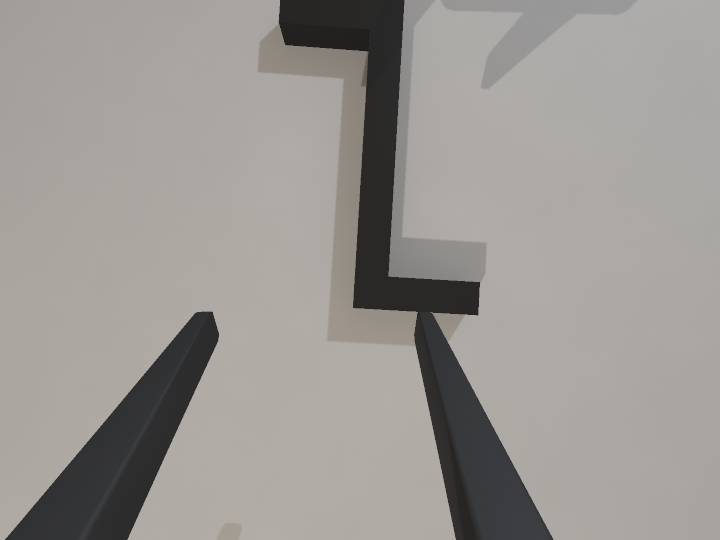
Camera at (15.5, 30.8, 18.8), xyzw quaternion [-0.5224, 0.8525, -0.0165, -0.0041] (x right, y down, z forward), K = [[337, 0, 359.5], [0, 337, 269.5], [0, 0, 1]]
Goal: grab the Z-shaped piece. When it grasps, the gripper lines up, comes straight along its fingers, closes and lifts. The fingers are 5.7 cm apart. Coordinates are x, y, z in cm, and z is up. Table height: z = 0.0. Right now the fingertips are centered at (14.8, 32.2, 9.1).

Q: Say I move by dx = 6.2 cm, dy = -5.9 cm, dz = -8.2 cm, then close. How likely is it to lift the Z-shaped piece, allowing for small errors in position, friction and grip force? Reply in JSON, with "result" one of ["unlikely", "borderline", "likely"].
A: {"result": "likely"}

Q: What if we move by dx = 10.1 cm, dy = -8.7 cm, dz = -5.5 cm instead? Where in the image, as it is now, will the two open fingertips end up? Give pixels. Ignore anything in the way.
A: (337, 24) and (461, 27)

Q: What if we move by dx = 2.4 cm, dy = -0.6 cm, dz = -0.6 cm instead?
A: (208, 241) and (394, 243)
